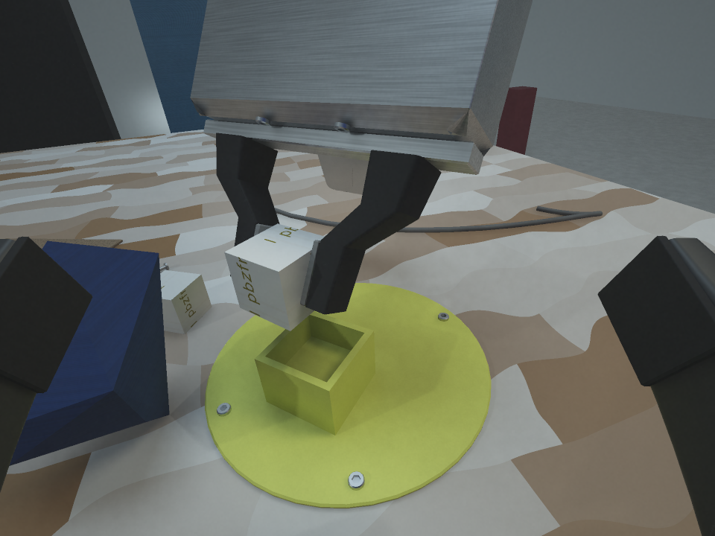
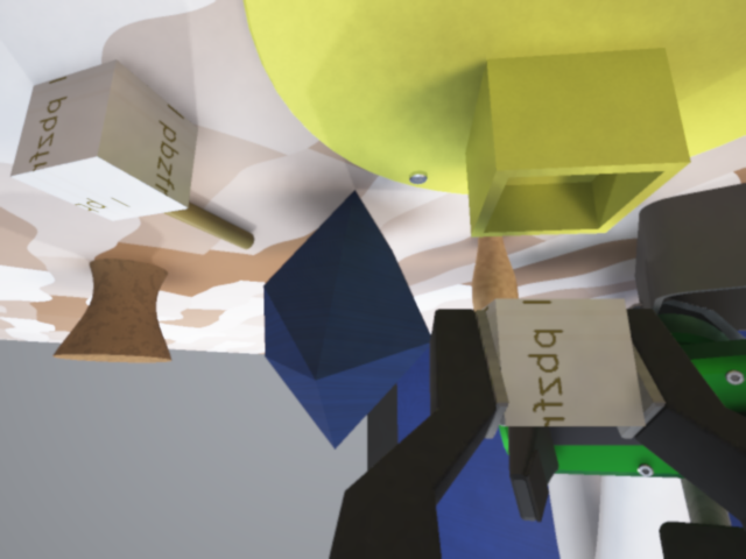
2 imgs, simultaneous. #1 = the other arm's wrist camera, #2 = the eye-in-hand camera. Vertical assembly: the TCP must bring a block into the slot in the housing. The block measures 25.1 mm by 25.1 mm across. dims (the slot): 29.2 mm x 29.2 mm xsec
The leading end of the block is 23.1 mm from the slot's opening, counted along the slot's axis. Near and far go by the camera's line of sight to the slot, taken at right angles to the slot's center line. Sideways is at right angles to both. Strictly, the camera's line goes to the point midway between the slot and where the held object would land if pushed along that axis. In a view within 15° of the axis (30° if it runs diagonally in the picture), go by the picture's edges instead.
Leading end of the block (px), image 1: (288, 300)
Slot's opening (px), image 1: (316, 344)
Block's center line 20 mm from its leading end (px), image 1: (279, 253)
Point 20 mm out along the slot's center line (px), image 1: (310, 305)
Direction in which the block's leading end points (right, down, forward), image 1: [0.05, 0.85, 0.53]
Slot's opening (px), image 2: (559, 206)
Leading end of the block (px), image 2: (535, 310)
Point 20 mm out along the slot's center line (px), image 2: (570, 292)
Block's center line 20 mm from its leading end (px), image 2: (545, 404)
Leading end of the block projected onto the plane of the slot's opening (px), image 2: (525, 215)
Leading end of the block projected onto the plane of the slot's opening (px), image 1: (297, 345)

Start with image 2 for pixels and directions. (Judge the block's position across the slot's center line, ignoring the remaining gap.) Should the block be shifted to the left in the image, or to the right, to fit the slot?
It should be shifted to the right.

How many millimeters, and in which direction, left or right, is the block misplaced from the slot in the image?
7 mm, left

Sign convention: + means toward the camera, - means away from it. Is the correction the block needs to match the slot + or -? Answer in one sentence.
The correction is +.

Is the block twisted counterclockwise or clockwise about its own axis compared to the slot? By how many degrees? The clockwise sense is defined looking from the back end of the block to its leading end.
Clockwise, 5 degrees
